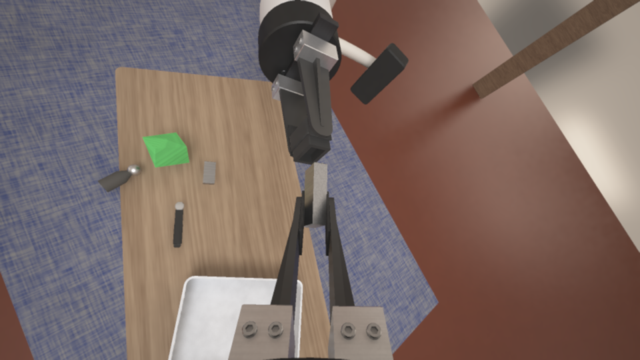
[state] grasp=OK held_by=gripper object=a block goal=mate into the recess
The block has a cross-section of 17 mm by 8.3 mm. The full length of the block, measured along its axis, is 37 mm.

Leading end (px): (315, 167)
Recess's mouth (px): (311, 155)
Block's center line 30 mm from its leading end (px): (314, 215)
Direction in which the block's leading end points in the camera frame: [0.02, -0.96, 0.27]
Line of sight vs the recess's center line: 60°
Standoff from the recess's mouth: 28.1 mm
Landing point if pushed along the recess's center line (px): (311, 129)
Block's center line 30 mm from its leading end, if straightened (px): (321, 213)
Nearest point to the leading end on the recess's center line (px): (315, 188)

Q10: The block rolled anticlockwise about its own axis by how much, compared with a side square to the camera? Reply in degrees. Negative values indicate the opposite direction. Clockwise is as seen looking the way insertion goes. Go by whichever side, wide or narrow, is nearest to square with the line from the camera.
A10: -20

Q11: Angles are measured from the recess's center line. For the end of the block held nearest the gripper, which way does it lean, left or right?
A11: left

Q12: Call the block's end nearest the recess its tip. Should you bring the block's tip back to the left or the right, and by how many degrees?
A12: The left, 7°

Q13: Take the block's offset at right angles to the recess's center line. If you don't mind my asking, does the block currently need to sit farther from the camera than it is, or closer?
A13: farther

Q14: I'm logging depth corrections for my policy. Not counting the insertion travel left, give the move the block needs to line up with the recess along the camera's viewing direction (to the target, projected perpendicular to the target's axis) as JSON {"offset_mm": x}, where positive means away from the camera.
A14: {"offset_mm": 34.4}

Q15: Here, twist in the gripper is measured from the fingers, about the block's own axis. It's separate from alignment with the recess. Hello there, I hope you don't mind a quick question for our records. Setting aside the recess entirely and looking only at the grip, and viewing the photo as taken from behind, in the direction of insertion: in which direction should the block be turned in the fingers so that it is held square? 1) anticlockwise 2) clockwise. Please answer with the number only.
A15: 1

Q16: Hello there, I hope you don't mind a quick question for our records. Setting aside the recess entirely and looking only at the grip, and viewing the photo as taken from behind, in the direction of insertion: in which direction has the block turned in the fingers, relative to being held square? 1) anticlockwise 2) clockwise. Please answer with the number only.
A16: 2

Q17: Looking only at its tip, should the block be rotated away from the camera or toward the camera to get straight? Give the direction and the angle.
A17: Away from the camera, 7°

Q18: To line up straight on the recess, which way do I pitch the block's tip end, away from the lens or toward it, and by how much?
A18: Away from the lens, 7°
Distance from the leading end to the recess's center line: 34.4 mm
